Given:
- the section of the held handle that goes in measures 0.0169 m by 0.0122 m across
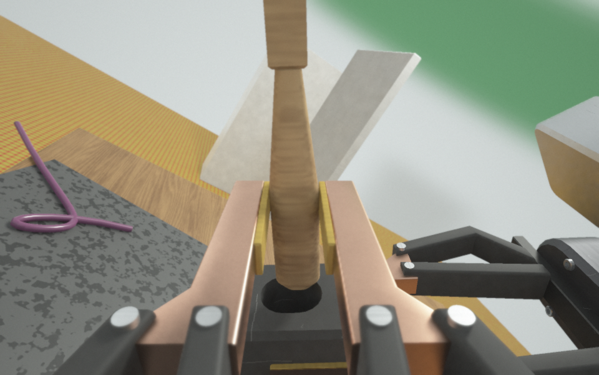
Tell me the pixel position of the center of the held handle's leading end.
[298, 283]

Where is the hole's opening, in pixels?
[291, 293]

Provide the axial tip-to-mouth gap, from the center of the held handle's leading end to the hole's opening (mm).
5 mm

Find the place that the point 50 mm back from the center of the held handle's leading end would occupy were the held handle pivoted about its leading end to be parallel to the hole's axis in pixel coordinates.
[292, 165]

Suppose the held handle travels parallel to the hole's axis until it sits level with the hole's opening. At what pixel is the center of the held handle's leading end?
[298, 291]

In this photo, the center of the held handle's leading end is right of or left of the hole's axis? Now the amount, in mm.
right, 3 mm

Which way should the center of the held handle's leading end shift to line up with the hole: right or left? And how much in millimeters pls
left, 3 mm

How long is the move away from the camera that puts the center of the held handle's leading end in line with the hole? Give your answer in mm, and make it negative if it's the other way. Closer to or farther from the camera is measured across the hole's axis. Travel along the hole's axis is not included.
-1

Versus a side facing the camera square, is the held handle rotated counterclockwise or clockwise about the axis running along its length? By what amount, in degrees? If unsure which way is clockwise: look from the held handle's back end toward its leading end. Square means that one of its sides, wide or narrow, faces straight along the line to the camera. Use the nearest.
clockwise, 2°
